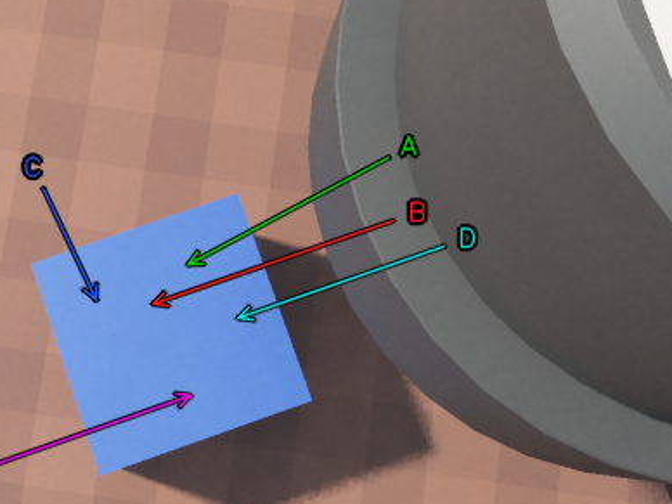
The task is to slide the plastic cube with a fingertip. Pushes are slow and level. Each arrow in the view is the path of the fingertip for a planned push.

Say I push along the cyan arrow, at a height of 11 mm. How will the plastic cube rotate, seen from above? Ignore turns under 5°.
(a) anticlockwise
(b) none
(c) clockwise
b
